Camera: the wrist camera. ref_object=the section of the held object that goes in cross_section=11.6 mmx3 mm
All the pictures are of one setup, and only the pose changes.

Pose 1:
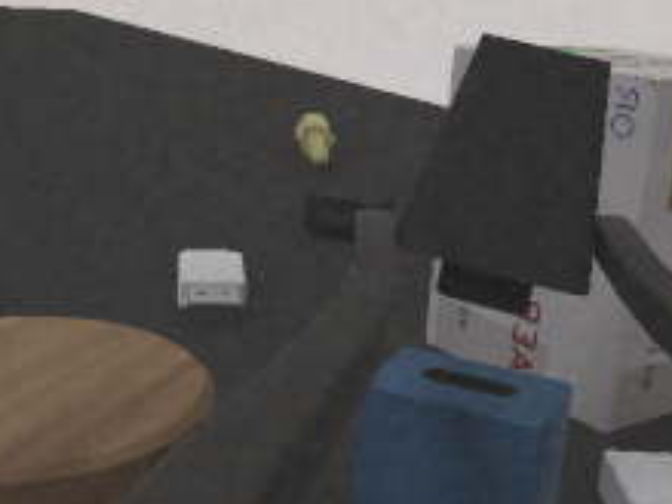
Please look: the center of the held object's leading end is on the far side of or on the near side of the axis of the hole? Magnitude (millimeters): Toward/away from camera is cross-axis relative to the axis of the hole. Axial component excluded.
4.4 mm to the near side
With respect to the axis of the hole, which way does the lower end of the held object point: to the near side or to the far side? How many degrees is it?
4° to the near side
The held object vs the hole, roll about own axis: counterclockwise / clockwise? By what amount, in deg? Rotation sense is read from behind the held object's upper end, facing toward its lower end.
10° counterclockwise
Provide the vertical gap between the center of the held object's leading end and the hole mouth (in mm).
12.4

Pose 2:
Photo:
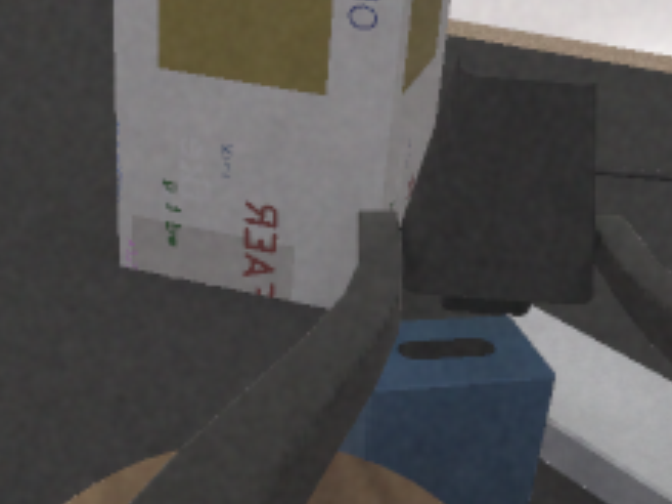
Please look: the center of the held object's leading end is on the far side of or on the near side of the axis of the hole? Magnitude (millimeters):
1.1 mm to the far side
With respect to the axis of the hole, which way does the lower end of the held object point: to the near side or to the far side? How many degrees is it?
4° to the far side
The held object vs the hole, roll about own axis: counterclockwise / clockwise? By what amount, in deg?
15° clockwise
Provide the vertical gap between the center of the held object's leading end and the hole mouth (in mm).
6.1

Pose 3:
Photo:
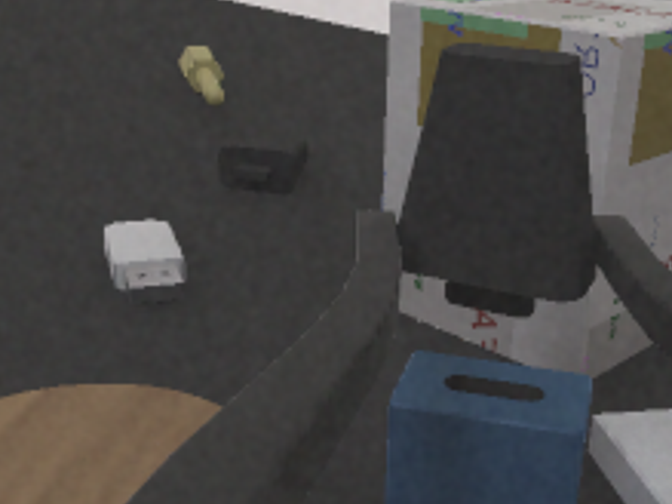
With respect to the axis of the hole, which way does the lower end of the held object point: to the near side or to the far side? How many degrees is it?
0°
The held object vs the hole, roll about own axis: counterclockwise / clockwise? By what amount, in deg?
10° clockwise
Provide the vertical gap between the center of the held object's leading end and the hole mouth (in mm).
11.4
